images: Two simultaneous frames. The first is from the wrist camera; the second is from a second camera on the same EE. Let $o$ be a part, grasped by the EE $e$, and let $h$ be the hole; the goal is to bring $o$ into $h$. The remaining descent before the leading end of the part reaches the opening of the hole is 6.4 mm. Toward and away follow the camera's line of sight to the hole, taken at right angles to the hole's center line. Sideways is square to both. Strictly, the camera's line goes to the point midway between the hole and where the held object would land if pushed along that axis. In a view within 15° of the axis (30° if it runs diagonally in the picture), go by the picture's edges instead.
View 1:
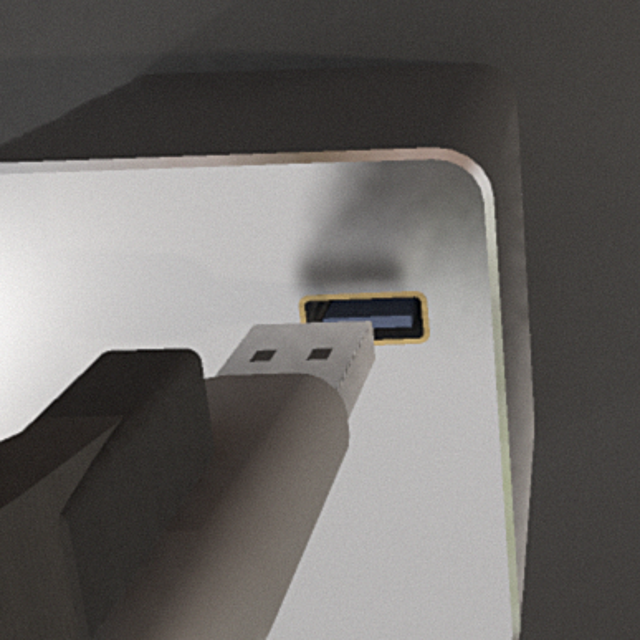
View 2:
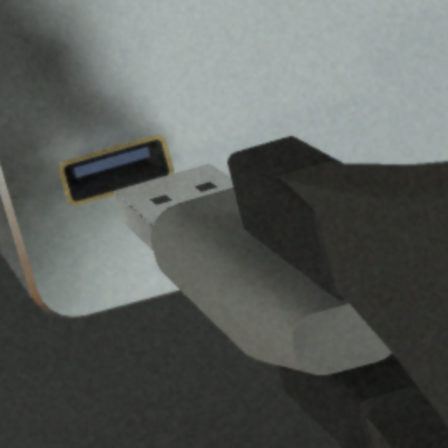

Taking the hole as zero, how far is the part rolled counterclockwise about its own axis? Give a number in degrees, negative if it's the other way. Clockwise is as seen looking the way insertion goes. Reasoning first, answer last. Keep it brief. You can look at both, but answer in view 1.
Across its tip, its midline runs from (255, 343) to (374, 339)
Matched to the hole, that would run from (255, 343) to (374, 339)
So it's rolled about 0°
Answer: 0
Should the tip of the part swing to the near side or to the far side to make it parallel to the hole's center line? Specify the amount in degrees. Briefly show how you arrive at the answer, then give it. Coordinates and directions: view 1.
Tip at (315, 341)
30 mm back along its center line: (153, 612)
If it were straight, that would be at (163, 623)
The difference has a component of 6.7 px to the near side
At about 12.7 px/mm, that's 6.7 / 12.7 = 0.5 mm
Its back end leans asin(0.5 / 30) = 1° that way, so its tip points to the far side
Answer: near side, 1°
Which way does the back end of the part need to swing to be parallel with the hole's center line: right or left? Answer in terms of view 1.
right
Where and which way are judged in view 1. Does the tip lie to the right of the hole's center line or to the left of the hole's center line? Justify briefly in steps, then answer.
Tip at (315, 341), hole at (364, 319)
Gap along the axis ≈ 6.4 mm
Pushed straight in, it lands at (333, 306)
Its miss has a component of 33.4 px left
Scale that way ≈ 9.25 px/mm
Offset = 33.4 / 9.25 = 3.6 mm
Answer: left
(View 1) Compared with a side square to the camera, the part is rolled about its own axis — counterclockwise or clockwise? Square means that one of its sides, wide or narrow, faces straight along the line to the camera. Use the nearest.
counterclockwise
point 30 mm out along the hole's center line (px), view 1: (256, 556)
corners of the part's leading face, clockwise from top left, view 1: (252, 323), (372, 319), (376, 359), (258, 363)
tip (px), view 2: (165, 192)
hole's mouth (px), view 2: (116, 170)
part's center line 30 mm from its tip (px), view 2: (312, 310)
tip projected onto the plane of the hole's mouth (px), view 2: (144, 175)
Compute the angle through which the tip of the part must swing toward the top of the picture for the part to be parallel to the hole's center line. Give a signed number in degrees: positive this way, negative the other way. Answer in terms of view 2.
-1
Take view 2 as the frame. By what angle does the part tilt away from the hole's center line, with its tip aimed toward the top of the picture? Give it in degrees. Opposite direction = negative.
1
